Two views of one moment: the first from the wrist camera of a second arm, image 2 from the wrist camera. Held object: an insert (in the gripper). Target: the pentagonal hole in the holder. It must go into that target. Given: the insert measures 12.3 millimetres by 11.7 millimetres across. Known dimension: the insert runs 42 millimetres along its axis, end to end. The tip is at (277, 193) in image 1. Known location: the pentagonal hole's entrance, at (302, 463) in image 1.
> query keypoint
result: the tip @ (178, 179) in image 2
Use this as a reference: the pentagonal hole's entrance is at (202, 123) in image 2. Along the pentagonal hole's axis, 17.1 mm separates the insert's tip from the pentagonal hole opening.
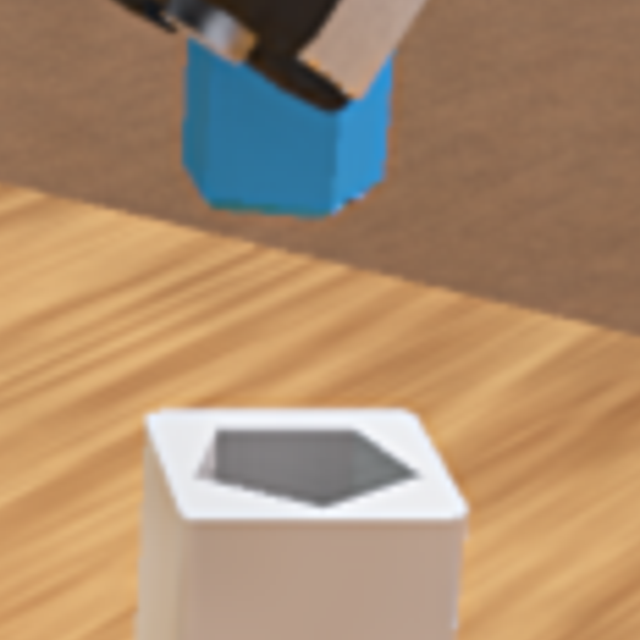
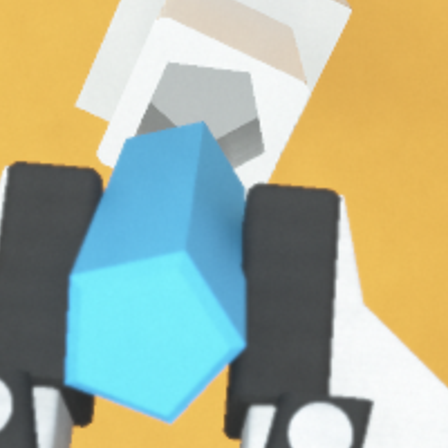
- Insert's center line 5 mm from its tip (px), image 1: (282, 111)
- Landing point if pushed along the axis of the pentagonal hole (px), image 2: (186, 140)
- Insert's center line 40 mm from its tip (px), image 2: (148, 330)
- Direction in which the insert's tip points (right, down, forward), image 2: [0.00, -0.33, 0.94]
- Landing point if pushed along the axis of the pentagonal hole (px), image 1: (259, 458)
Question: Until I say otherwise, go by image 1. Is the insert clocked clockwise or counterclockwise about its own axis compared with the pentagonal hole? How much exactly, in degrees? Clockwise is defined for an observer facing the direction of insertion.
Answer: Counterclockwise, 20 degrees
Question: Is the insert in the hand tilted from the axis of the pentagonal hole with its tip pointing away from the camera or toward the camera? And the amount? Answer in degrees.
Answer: 0 degrees
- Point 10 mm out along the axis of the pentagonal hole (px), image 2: (199, 143)
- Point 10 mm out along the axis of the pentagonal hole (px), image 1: (313, 309)
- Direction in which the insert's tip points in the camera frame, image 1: [-0.03, 0.90, 0.43]
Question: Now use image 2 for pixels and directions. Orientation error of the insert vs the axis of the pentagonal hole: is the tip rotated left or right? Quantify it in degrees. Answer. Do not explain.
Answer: 0 degrees
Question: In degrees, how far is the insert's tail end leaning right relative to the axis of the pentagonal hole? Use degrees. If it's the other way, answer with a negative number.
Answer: 0
